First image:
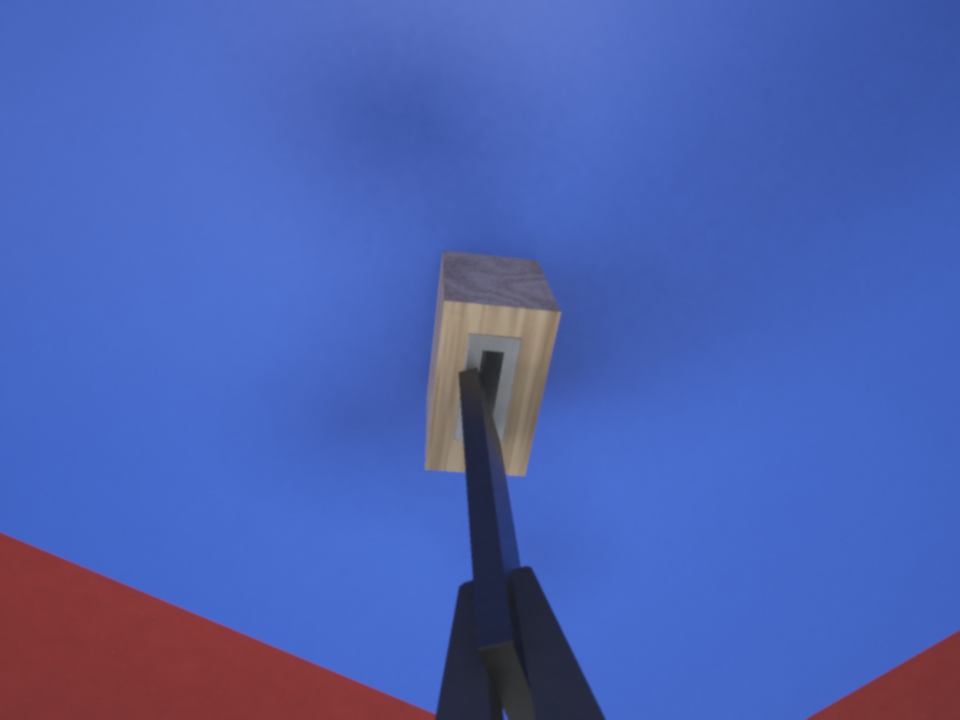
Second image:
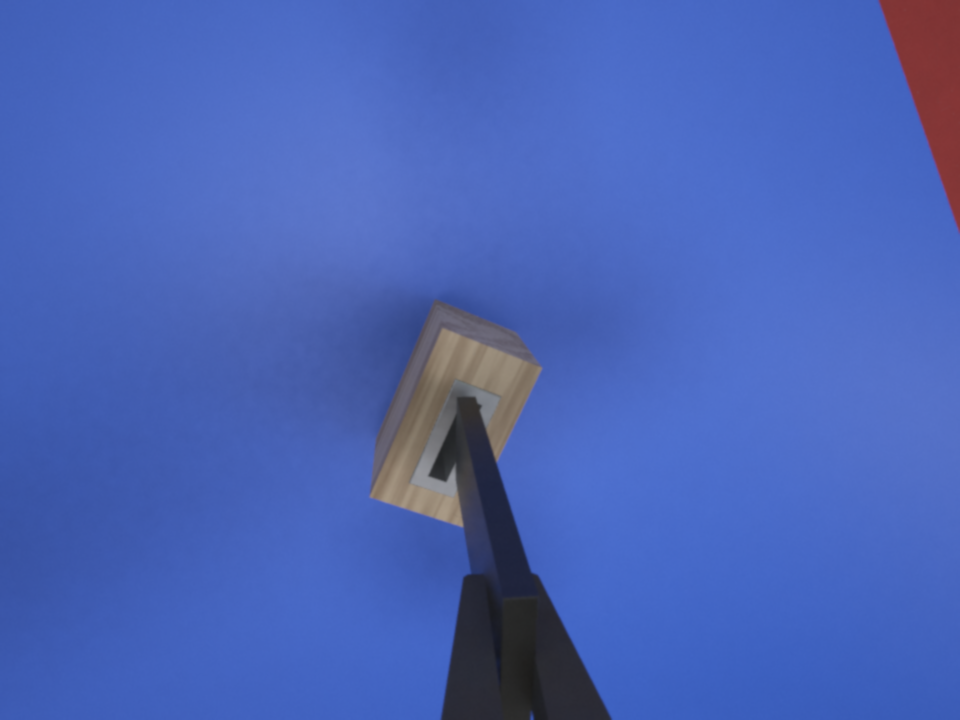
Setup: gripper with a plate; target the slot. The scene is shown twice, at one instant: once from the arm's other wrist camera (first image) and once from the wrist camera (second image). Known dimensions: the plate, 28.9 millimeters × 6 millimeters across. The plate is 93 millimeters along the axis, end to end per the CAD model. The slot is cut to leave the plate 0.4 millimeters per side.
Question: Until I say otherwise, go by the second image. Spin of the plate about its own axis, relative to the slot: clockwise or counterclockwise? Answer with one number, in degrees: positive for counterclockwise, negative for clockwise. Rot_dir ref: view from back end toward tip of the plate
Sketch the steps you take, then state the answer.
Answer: Across its tip, its midline runs from (456, 438) to (474, 438)
Matched to the slot, that would run from (456, 435) to (473, 441)
So it's rolled about 23° counterclockwise
Answer: 23
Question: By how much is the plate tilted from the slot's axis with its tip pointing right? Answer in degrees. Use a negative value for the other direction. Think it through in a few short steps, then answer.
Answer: Tip at (465, 438)
50 mm back along its center line: (485, 526)
If it were straight, that would be at (485, 525)
The difference has a component of 0.8 px left
At about 4.18 px/mm, that's 0.8 / 4.18 = 0.2 mm
Its back end leans asin(0.2 / 50) = 0° that way
Answer: 0
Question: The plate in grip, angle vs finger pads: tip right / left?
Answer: Left
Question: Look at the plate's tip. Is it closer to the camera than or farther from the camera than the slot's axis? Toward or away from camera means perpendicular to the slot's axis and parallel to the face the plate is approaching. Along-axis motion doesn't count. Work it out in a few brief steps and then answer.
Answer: The second image: tip at (465, 438), slot at (454, 441)
The first image: tip at (480, 407), slot at (486, 392)
Let g be the gap along the axis, d the offset away from the second image's camera, and s the offset to the right in the second image
s ≈ 3.5 mm
In the second image it looks -0.1 mm out along the axis: 0.43 g + 0.9 d - 0.02 s = -0.1
In the first image it looks 4.4 mm out along the axis: 0.53 g - 0.8 d + 0.28 s = 4.4
Solving: g = 3.7 mm, d = -1.8 mm
Answer: Closer
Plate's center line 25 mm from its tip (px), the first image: (486, 456)
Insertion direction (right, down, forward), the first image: [-0.06, -0.49, 0.87]
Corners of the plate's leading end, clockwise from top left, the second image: (456, 396), (475, 396), (473, 478), (455, 479)
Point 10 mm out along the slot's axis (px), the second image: (457, 454)
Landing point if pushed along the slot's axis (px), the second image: (464, 433)
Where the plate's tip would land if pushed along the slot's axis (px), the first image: (479, 401)
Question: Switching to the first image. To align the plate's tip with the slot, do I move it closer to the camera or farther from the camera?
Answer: Closer
